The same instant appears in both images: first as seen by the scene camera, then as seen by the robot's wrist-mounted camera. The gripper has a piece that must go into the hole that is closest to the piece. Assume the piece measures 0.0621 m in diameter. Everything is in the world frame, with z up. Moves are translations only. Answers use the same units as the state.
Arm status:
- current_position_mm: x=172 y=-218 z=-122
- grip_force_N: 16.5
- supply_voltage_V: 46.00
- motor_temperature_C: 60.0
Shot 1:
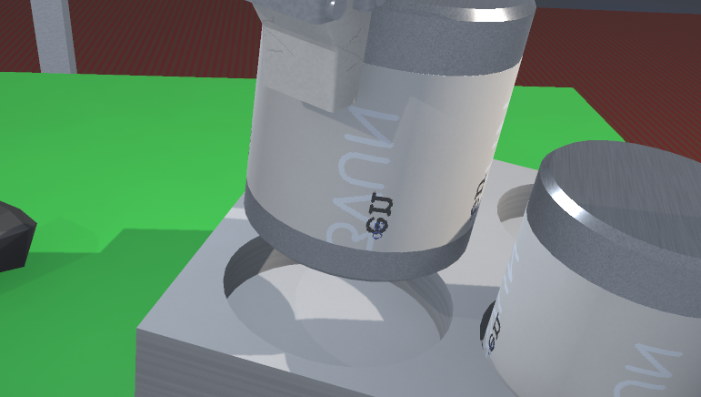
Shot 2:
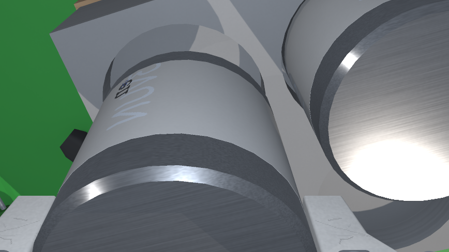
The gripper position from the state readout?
x=172 y=-218 z=-122

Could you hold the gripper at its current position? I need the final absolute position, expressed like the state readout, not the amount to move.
x=172 y=-218 z=-122
